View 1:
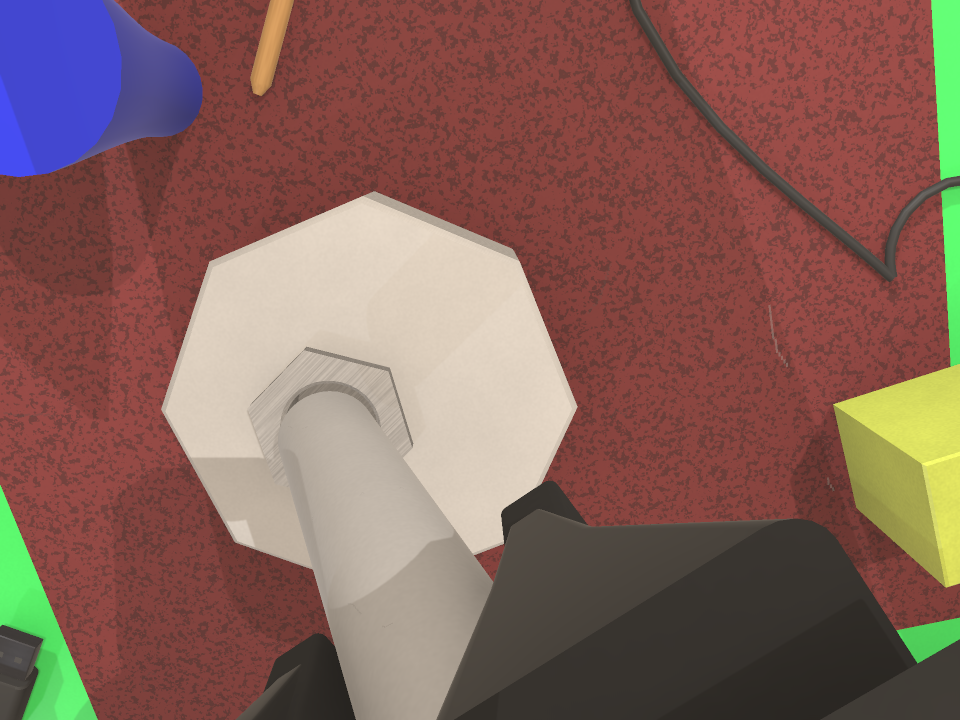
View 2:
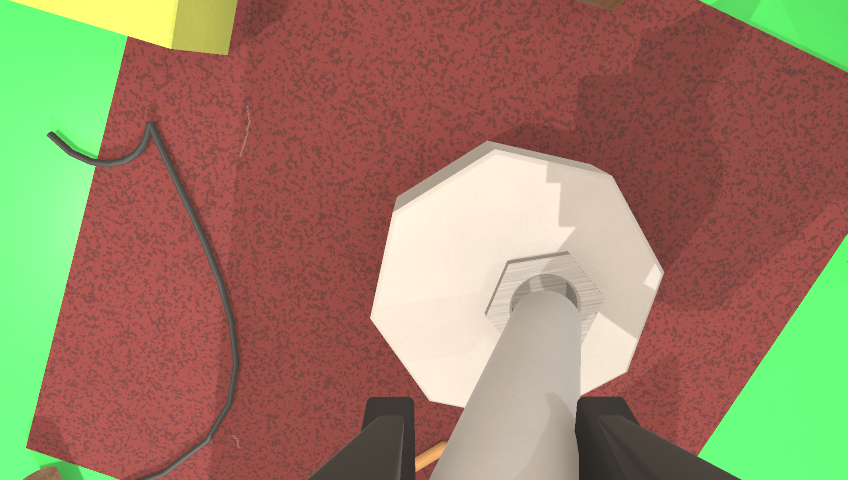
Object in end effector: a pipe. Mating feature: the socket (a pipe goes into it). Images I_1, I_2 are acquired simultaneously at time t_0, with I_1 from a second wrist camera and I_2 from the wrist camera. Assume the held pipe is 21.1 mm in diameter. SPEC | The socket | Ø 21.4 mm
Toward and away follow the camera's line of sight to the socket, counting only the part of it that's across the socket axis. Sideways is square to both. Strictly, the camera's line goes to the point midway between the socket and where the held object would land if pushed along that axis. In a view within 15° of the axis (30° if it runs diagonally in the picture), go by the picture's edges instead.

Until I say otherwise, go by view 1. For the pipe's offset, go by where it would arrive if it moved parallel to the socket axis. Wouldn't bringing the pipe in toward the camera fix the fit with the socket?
No
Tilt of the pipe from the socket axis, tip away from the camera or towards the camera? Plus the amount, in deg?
away, 10 degrees
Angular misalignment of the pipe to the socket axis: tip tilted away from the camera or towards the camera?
away
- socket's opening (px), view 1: [330, 428]
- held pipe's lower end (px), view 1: [327, 438]
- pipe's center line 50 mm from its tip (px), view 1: [375, 535]
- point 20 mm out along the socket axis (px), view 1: [314, 462]
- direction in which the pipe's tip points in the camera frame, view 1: [-0.33, -0.22, 0.92]
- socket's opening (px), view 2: [545, 307]
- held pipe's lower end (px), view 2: [545, 324]
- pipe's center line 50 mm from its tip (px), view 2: [530, 386]
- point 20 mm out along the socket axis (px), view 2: [559, 335]
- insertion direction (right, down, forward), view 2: [0.01, -0.29, 0.96]
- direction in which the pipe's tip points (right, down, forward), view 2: [0.28, -0.13, 0.95]
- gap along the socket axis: 10.8 mm
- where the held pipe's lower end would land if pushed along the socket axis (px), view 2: [538, 309]
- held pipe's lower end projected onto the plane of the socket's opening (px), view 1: [335, 421]
